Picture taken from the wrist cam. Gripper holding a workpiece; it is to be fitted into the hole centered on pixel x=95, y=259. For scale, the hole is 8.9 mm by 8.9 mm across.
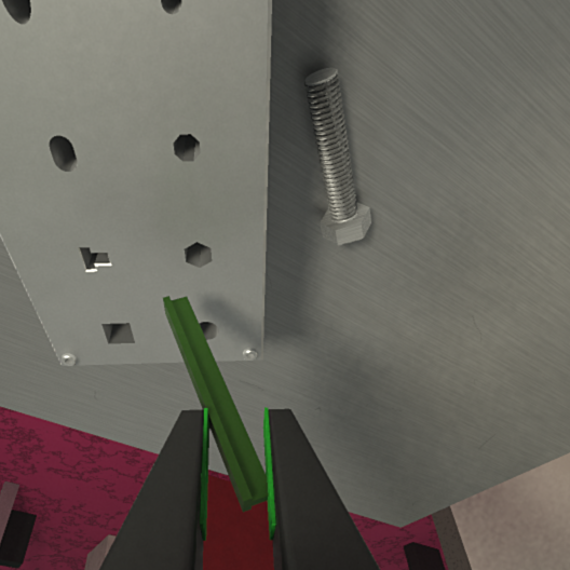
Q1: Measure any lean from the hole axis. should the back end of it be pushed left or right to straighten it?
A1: left
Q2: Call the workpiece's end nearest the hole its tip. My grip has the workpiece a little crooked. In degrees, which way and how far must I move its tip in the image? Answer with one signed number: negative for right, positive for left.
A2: -21.1°
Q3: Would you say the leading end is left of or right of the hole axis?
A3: right
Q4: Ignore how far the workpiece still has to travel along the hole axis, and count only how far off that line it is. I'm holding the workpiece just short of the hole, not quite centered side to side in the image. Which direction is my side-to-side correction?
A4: Leftward.
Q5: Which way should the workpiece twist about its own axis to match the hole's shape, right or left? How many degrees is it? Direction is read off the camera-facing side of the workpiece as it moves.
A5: 0.7° left
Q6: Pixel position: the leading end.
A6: (175, 303)
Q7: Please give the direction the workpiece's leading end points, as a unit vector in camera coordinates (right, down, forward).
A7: [-0.34, -0.77, 0.55]
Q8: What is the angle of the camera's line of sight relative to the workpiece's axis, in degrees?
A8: 46.6
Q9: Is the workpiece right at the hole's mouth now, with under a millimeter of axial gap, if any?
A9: no
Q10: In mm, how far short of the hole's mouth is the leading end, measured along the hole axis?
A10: 18.7 mm
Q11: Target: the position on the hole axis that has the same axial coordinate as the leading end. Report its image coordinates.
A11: (84, 293)
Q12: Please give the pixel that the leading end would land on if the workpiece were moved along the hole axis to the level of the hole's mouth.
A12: (179, 268)
